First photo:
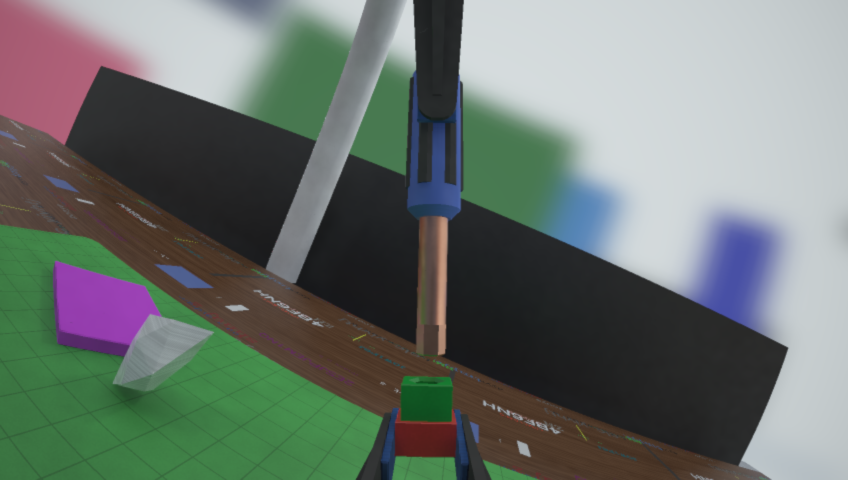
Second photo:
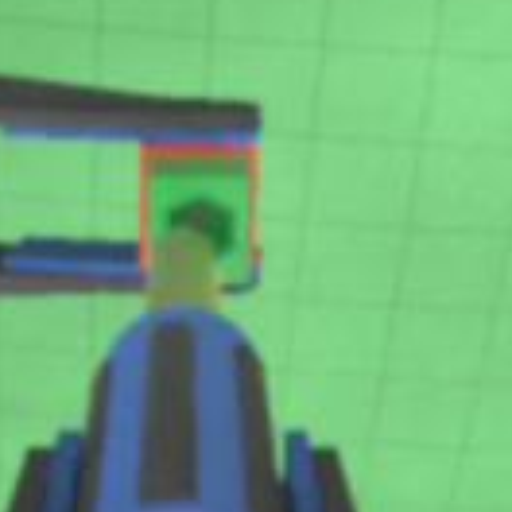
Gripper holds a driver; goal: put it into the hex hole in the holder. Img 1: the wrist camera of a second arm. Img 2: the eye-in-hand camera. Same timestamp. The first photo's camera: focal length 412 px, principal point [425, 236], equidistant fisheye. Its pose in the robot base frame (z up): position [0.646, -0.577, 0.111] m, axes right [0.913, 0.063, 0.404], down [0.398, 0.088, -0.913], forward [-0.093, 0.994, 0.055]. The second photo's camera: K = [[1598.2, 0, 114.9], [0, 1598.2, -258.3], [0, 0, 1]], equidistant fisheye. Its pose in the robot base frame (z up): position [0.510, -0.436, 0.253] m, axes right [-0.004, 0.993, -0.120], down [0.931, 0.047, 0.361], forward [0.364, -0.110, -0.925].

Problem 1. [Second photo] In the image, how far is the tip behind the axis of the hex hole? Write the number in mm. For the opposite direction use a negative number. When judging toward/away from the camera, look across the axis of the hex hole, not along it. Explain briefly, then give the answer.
The second photo: tip at [182, 255], hex hole at [198, 230]
The first photo: tip at [430, 354], hex hole at [427, 380]
Let g be the gap along the axis, d the offset away from the second photo's camera, and s the offset to the right in the second photo
s ≈ -2.2 mm
In the second photo it looks 3.3 mm out along the axis: 0.28 g + 0.96 d + 0.02 s = 3.3
In the first photo it looks 8.3 mm out along the axis: 0.98 g + 0.19 s = 8.3
Solving: g = 8.9 mm, d = 0.9 mm
Final answer: +0.9

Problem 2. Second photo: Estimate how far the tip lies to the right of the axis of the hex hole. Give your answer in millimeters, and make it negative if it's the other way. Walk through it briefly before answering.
Tip at [182, 255], hex hole at [198, 230]
Gap along the axis ≈ 8.9 mm
Pushed straight in, it lands at [182, 236]
Its miss has a component of 15.9 px to the left
Scale that way ≈ 7.11 px/mm
Offset = 15.9 / 7.11 = 2.2 mm
Final answer: -2.2

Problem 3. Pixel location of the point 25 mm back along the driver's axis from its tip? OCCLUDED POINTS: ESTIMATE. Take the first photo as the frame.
[432, 277]

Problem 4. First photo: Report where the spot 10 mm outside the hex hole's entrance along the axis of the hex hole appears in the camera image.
[427, 350]

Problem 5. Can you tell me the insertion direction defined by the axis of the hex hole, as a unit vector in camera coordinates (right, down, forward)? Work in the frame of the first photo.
[-0.02, 0.99, -0.15]

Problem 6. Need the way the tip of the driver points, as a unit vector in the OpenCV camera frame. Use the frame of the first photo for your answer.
[-0.02, 0.99, -0.15]

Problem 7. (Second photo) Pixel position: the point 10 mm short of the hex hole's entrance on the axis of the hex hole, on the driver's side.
[199, 250]

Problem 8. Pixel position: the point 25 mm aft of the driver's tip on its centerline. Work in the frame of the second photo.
[182, 314]

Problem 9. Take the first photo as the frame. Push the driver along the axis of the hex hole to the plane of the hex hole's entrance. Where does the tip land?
[429, 381]

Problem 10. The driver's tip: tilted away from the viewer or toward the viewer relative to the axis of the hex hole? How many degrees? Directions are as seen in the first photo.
0°
